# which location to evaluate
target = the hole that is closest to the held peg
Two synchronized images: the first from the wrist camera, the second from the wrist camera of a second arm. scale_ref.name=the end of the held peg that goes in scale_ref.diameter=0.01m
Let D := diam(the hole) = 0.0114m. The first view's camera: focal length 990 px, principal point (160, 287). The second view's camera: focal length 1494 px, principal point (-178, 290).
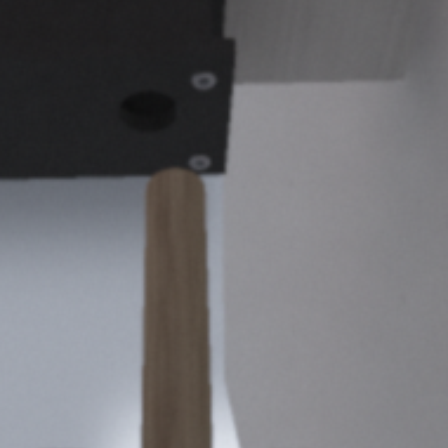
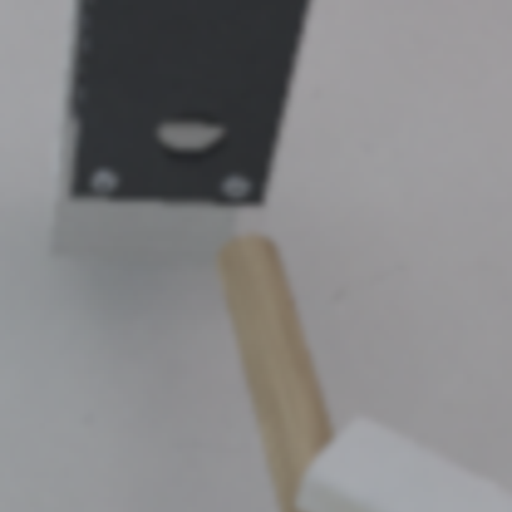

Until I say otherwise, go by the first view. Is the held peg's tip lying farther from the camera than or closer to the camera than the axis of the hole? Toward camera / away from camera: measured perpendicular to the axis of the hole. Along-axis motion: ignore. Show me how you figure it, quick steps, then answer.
The first view: tip at (175, 190), hole at (148, 112)
The second view: tip at (247, 257), hole at (191, 138)
Let g be the gap along the axis, d the offset away from the first view's camera, and s the offset to the right in the first view
s ≈ 4.2 mm
In the first view it looks 12.8 mm out along the axis: 0.75 g + 0.66 d - 0.01 s = 12.8
In the second view it looks 7.2 mm across the axis (right is positive): -0.99 d - 0.17 s = 7.2
Solving: g = 24.2 mm, d = -8.0 mm
Final answer: closer
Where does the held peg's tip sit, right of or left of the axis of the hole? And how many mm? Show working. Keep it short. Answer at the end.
Tip at (175, 190), hole at (148, 112)
Gap along the axis ≈ 24.2 mm
Pushed straight in, it lands at (170, 81)
Its miss has a component of 23.4 px right
Scale that way ≈ 5.5 px/mm
Offset = 23.4 / 5.5 = 4.3 mm
Final answer: 4.3 mm right
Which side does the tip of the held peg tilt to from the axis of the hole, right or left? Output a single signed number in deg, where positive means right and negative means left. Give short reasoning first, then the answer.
Tip at (175, 190)
30 mm back along its center line: (176, 339)
If it were straight, that would be at (182, 350)
The difference has a component of 6.4 px left
At about 6.73 px/mm, that's 6.4 / 6.73 = 1.0 mm
Its back end leans asin(1.0 / 30) = 2° that way, so its tip points right
Final answer: +2
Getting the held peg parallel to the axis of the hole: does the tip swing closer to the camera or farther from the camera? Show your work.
If it were straight, the held peg would be seen about 53° from end-on
It's seen about 47° from end-on
Its back end leans 53 - 47 = 6° closer to the camera, so its tip points farther from the camera
Final answer: closer
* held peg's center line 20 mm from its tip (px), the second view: (272, 347)
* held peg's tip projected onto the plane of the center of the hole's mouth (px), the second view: (236, 158)
